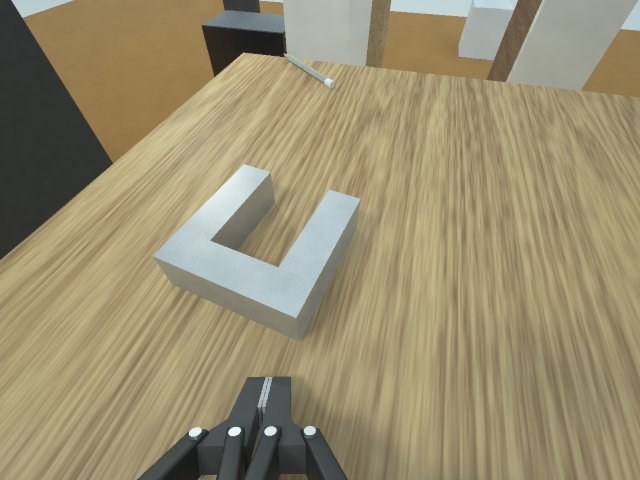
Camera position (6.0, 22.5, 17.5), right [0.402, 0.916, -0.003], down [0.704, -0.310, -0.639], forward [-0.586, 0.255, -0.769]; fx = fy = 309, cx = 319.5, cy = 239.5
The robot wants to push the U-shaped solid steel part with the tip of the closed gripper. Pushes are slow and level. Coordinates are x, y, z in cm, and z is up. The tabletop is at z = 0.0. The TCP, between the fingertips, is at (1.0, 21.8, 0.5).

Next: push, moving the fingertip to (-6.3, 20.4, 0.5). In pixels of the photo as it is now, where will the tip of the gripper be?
(214, 284)

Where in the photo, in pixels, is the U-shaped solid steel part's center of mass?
(262, 248)

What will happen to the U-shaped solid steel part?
It slides, and turns clockwise by about 10° (seen from above).
